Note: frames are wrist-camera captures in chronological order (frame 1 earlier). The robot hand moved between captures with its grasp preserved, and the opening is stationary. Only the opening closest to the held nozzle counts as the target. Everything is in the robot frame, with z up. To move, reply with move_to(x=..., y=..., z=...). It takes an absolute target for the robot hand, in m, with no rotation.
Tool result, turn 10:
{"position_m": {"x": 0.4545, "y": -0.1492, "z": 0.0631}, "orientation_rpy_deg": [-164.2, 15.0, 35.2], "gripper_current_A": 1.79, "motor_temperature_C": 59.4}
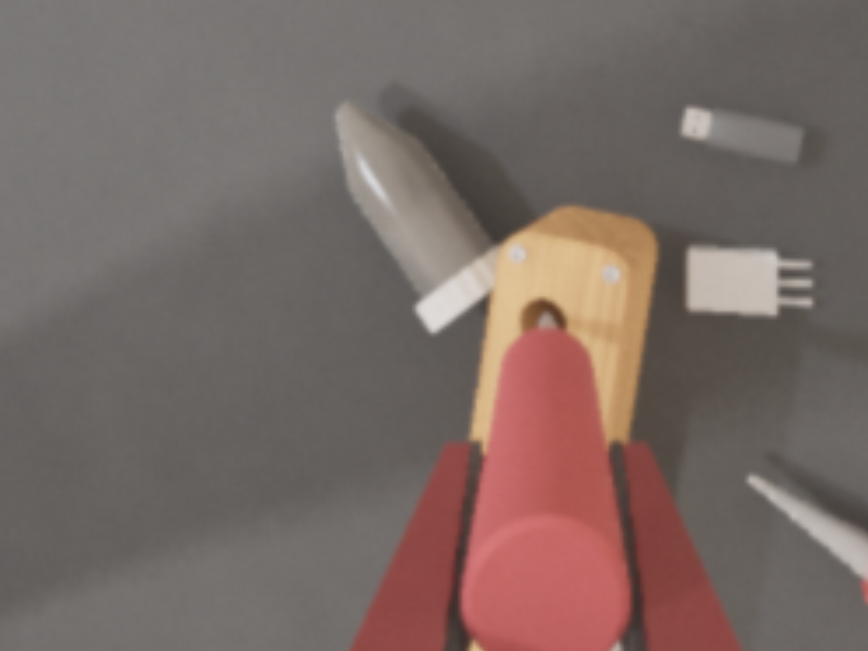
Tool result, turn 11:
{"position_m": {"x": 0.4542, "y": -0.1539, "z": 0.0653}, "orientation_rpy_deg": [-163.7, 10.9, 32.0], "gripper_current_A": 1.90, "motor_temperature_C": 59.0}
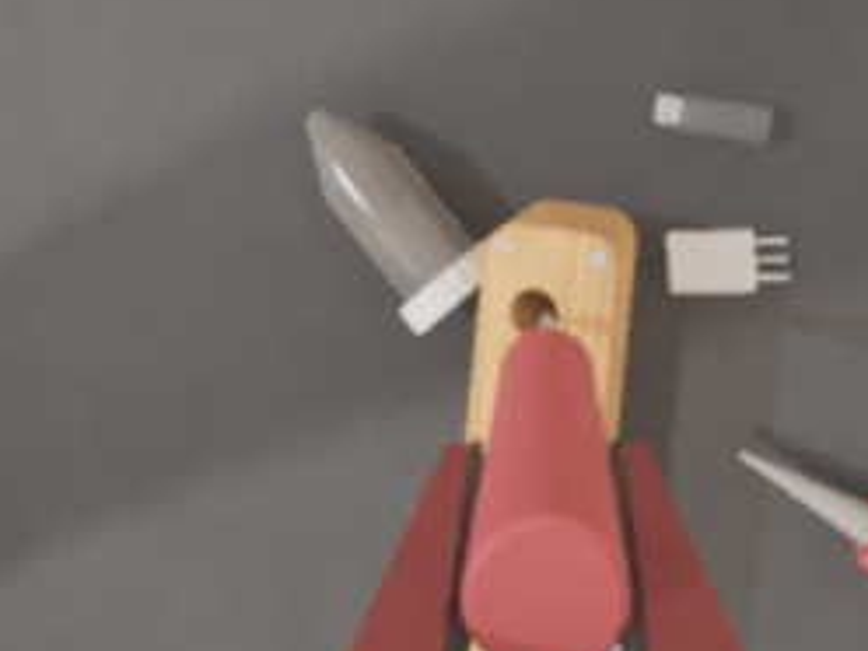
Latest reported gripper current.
1.90 A
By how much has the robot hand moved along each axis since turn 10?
{"x": -0.0003, "y": -0.0047, "z": 0.0022}
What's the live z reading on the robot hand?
0.0653
